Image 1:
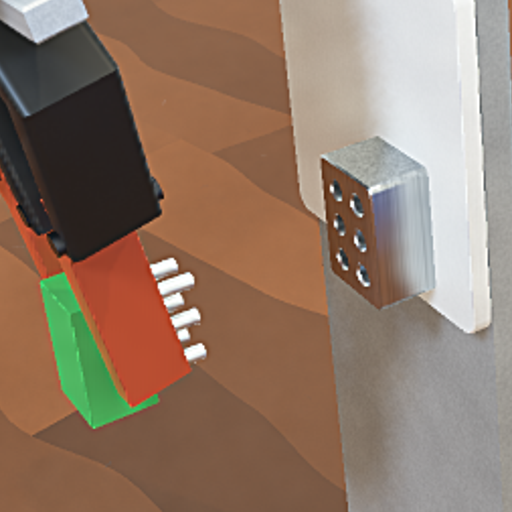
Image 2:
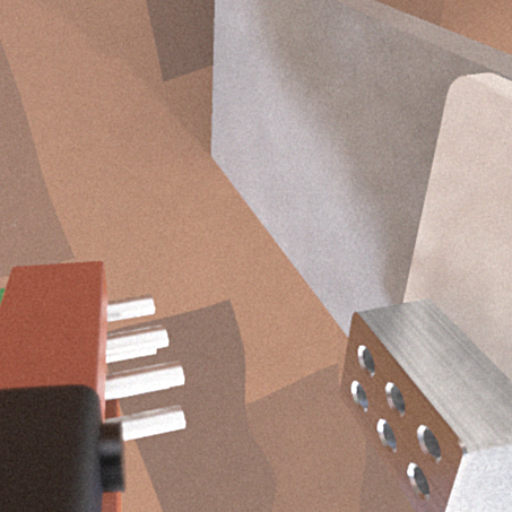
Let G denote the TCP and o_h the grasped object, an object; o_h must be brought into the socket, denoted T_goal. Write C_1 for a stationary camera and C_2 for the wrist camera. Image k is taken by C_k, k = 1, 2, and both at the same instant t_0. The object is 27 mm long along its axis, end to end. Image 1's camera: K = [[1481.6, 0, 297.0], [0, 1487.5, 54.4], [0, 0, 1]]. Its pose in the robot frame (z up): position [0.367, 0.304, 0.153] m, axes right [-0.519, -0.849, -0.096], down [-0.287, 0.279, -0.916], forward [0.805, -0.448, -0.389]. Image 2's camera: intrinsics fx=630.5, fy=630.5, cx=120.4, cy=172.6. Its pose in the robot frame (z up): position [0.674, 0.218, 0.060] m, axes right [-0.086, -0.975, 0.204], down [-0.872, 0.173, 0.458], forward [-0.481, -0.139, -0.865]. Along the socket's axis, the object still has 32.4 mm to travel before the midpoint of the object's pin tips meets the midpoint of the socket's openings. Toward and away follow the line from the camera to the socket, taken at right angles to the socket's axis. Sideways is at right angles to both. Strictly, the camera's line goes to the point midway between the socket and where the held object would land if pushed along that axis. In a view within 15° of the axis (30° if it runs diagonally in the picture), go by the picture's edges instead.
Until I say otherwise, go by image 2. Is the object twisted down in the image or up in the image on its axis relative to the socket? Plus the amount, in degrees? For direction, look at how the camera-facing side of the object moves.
Up, 4 degrees
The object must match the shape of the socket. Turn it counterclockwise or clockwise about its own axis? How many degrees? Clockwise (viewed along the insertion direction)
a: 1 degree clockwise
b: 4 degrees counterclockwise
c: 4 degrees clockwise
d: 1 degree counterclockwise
c
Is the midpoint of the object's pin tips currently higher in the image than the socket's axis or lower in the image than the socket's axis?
Higher
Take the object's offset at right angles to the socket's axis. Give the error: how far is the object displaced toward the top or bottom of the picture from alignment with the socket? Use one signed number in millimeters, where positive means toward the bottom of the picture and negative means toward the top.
-14.9 mm
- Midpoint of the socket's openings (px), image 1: [349, 232]
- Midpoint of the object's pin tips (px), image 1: [188, 307]
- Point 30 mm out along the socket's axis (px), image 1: [216, 281]
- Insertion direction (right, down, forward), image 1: [0.87, -0.27, 0.42]
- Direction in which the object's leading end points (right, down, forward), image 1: [0.87, -0.27, 0.42]
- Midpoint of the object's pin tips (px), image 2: [165, 356]
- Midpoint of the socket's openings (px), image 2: [391, 418]
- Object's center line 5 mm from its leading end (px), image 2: [133, 362]
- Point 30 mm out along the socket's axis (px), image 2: [202, 459]
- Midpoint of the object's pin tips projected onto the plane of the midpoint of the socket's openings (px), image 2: [363, 319]
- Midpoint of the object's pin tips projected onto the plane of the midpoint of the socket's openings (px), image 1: [327, 255]
